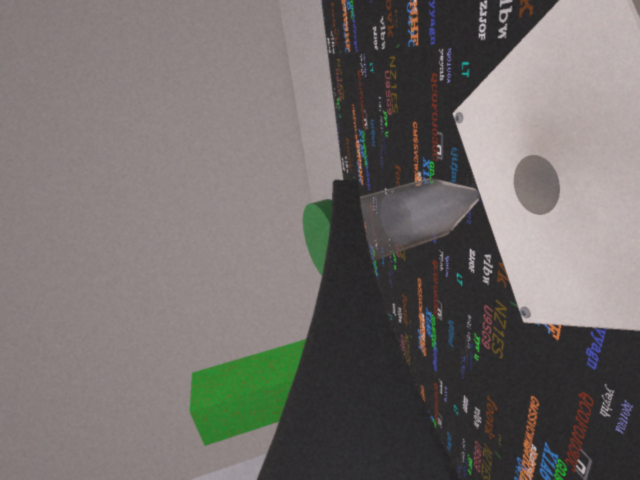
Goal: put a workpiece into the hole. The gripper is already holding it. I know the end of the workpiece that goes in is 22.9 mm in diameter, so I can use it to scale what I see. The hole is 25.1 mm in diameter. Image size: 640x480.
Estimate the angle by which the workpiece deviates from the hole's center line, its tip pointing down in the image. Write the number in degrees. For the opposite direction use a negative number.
-3
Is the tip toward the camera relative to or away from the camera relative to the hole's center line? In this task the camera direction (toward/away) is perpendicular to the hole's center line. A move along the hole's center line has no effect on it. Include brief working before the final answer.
Tip at (473, 195), hole at (535, 185)
Gap along the axis ≈ 27.3 mm
Pushed straight in, it lands at (532, 180)
Its miss has a component of 1.9 px away from the camera
Scale that way ≈ 1.79 px/mm
Offset = 1.9 / 1.79 = 1.1 mm
Final answer: away
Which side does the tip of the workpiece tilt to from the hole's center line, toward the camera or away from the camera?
away
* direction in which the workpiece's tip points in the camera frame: [0.89, -0.27, 0.36]
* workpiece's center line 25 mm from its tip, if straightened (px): (417, 209)
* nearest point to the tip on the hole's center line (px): (476, 200)
